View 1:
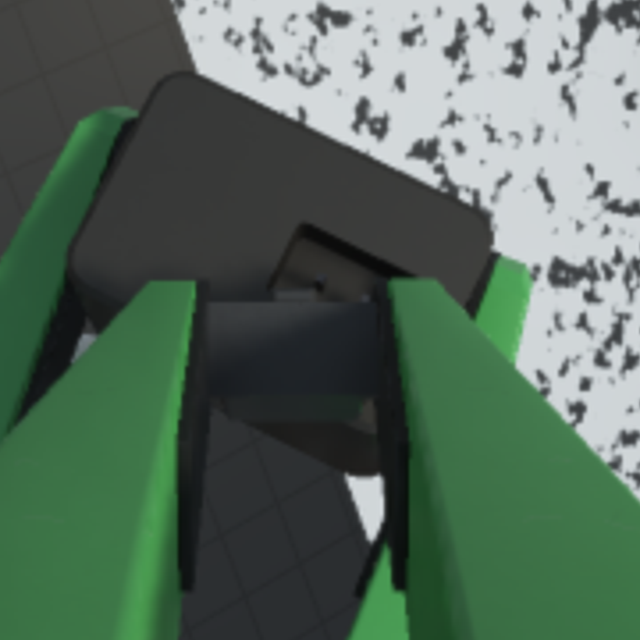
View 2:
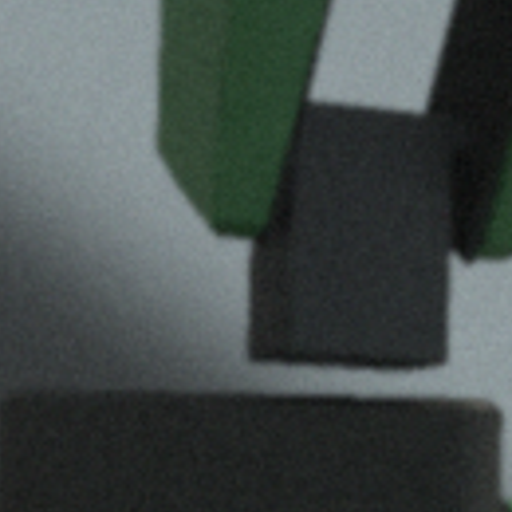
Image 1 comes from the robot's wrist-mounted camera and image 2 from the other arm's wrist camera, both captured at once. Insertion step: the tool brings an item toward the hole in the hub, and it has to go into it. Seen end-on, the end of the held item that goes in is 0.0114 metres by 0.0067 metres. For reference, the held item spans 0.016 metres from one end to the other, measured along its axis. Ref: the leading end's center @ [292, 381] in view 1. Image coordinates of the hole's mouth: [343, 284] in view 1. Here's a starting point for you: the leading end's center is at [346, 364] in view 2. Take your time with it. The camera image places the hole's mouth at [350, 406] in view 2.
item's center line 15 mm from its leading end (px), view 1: [292, 349]
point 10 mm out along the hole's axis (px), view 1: [346, 259]
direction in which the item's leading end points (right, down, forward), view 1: [0.00, 0.19, 0.98]
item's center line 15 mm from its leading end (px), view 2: [353, 126]
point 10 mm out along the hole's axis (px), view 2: [354, 257]
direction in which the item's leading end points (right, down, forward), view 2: [-0.03, 1.00, -0.01]
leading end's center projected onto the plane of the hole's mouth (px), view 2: [346, 394]
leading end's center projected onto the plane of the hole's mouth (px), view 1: [292, 384]

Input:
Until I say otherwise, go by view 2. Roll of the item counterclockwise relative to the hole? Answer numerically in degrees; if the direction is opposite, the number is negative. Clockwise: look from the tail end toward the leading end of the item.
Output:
+27

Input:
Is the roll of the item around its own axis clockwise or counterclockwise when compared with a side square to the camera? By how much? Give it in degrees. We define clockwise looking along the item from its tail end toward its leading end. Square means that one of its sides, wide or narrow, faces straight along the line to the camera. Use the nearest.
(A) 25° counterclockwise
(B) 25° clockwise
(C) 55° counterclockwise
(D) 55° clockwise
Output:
A

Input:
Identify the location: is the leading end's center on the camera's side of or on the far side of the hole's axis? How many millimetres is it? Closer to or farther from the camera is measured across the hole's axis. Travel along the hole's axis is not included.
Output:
camera's side, 9.6 mm

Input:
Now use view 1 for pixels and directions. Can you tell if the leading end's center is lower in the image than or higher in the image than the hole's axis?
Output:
lower
